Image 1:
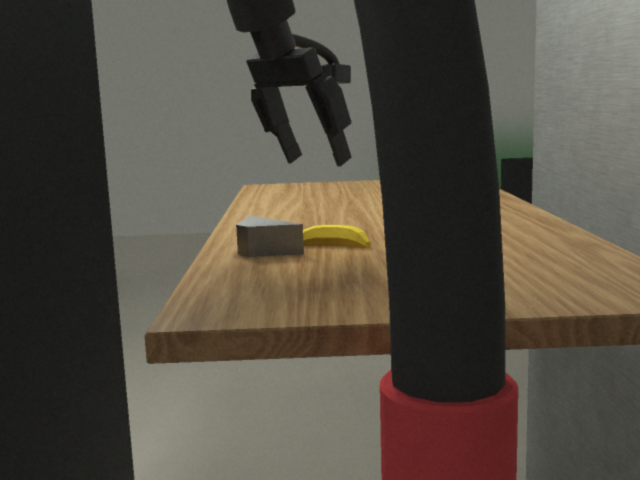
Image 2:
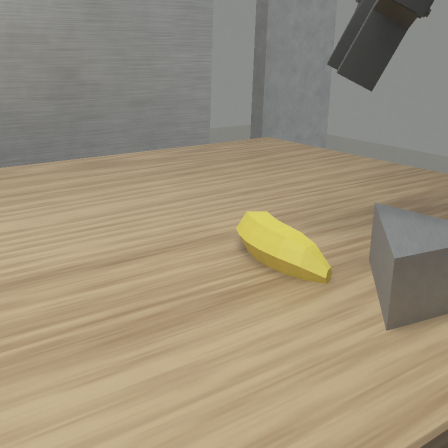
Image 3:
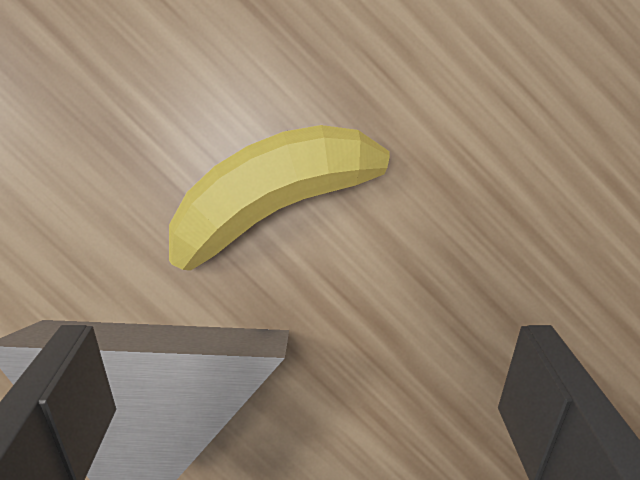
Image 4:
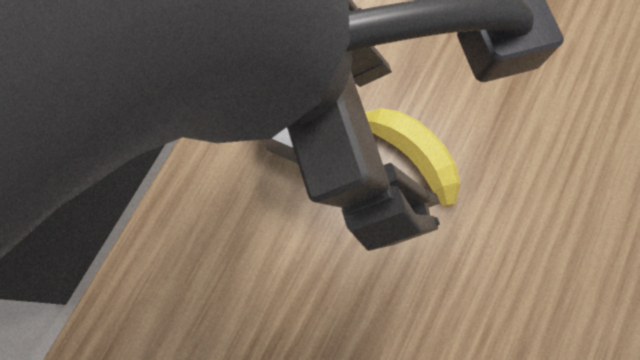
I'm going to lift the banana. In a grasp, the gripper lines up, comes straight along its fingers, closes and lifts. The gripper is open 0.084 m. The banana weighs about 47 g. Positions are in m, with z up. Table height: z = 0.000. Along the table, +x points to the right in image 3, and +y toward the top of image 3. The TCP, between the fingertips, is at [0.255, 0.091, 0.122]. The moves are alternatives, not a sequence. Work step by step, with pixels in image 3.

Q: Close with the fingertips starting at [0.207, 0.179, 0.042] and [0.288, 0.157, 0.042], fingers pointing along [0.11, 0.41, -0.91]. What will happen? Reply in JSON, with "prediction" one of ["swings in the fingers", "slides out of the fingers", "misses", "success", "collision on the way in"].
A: Open fingertips: [176, 57] and [397, 118]
Their height above the table: 0.042 m
Way in: clear.
Between the pads: nothing. They close 0.025 m to the side of it.
Answer: {"prediction": "misses"}

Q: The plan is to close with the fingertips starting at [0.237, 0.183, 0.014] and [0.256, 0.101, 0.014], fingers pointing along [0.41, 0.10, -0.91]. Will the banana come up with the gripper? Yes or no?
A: Open fingertips: [266, 70] and [311, 261]
Their height above the table: 0.014 m
Way in: clear.
The fingers overlap it by 0.018 m from their tips.
Width at the pads: 0.032 m
Once gripped, the pads press on it about 15° from head-on.
Weight: about 47 g
Center of mass: [267, 185]
The pads can hold that.
Answer: Yes
